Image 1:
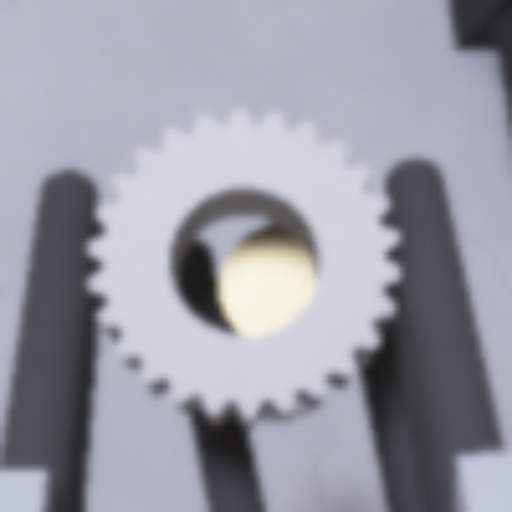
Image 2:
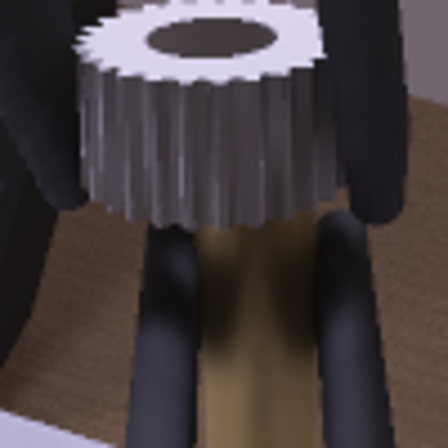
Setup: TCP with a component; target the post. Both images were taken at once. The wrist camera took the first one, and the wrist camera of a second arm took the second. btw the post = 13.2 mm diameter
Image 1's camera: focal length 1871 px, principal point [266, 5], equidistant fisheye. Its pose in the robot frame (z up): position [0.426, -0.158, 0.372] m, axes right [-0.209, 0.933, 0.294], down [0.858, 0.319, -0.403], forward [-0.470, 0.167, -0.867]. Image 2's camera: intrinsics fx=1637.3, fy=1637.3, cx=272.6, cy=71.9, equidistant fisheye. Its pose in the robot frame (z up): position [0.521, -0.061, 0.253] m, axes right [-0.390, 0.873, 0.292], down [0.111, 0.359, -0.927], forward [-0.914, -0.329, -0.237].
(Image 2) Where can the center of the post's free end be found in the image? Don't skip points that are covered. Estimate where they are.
[254, 187]
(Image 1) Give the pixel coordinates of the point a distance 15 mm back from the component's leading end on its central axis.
[244, 262]
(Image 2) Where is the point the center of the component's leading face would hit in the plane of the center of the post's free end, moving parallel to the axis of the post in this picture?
[216, 185]
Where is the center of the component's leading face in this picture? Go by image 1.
[245, 284]
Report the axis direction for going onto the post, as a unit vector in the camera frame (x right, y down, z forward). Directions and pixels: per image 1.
[-0.01, 0.28, 0.96]
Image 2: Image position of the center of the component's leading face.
[216, 175]
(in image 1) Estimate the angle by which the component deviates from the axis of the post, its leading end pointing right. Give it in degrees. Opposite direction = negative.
0
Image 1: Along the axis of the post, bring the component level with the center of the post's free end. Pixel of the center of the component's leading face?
[245, 286]
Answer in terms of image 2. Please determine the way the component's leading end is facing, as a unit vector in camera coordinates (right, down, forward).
[0.02, 0.94, 0.33]
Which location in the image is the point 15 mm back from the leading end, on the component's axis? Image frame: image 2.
[211, 43]
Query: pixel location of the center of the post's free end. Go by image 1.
[287, 285]
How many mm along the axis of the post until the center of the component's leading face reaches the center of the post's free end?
1 mm
